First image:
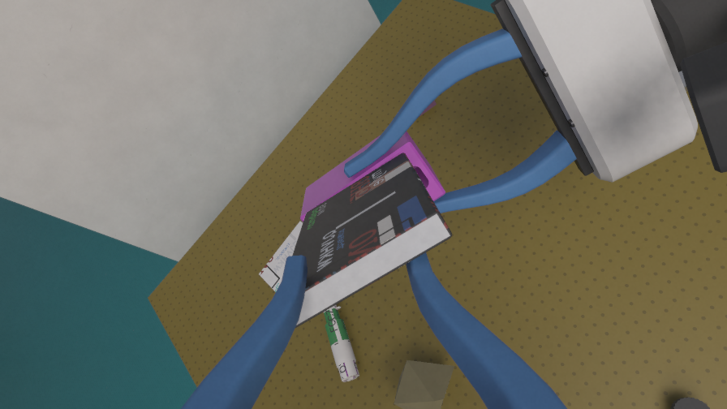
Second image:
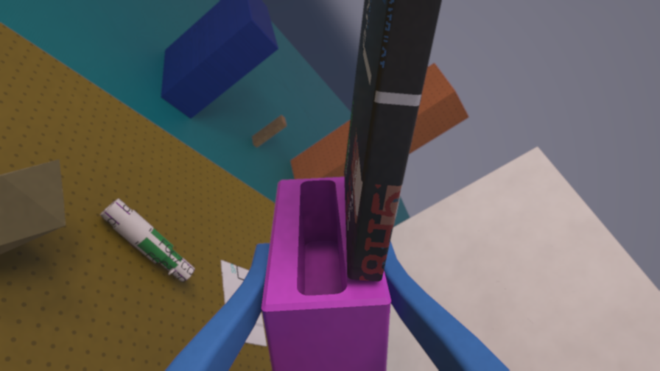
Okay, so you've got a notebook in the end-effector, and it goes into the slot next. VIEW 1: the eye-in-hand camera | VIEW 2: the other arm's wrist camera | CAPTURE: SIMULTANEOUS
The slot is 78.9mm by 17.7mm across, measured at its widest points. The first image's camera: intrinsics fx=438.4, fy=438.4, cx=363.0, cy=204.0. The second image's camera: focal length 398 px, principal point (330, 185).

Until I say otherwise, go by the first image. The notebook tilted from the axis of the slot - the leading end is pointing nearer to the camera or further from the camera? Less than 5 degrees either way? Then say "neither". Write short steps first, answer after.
Leading end at (358, 191)
50 mm back along its center line: (359, 217)
If it were straight, that would be at (362, 227)
The difference has a component of 10.3 px nearer to the camera
At about 1.72 px/mm, that's 10.3 / 1.72 = 6.0 mm
Its tail end leans asin(6.0 / 50) = 7° that way, so its leading end points further from the camera
Final answer: Further
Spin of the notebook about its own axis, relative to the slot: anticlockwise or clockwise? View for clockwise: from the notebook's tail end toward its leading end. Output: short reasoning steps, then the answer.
Across its leading end, its midline runs from (310, 221) to (409, 159)
Matched to the slot, that would run from (312, 223) to (407, 156)
So it's rolled about 3° clockwise
Final answer: Clockwise
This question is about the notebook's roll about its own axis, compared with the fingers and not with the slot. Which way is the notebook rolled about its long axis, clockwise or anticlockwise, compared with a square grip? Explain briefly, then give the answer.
Across its leading end, its midline runs from (310, 221) to (409, 159)
Square in the fingers, that would run from (300, 194) to (417, 187)
So it's rolled about 30° anticlockwise
Final answer: Anticlockwise
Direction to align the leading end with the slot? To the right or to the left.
Right
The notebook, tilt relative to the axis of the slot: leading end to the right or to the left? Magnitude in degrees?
Right, 1 degree
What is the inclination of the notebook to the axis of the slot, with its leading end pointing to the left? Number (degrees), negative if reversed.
-1
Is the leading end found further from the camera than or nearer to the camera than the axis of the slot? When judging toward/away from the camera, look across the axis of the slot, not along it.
Nearer
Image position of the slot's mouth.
(373, 208)
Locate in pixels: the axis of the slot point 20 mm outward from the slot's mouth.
(375, 222)
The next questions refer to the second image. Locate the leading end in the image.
(359, 215)
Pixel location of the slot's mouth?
(319, 226)
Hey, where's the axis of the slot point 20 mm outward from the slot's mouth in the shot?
(317, 185)
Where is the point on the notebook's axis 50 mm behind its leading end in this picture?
(377, 102)
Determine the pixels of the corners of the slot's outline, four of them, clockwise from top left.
(300, 181), (335, 179), (348, 293), (296, 296)
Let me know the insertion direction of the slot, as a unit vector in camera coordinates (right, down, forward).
[0.03, 0.86, 0.51]
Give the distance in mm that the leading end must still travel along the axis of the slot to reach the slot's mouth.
4.5 mm
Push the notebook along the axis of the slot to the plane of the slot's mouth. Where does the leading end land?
(359, 224)
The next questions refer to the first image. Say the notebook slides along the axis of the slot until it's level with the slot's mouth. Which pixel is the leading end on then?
(358, 188)
